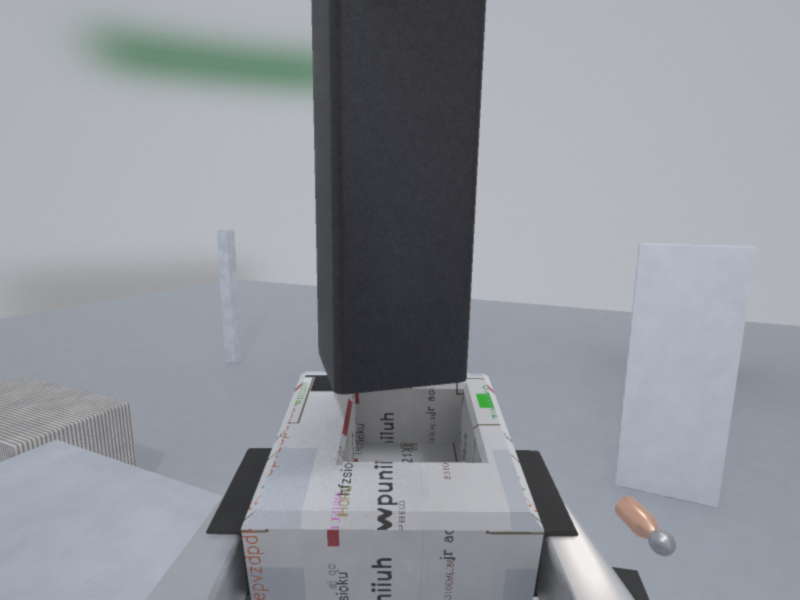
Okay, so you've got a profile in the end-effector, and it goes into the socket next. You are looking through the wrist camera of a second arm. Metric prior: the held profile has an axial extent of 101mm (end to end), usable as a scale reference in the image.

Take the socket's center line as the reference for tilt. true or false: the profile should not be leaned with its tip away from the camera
false

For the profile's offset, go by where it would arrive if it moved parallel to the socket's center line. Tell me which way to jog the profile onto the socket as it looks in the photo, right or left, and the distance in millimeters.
Right, 6.1 millimeters

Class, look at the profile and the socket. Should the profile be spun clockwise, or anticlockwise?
clockwise
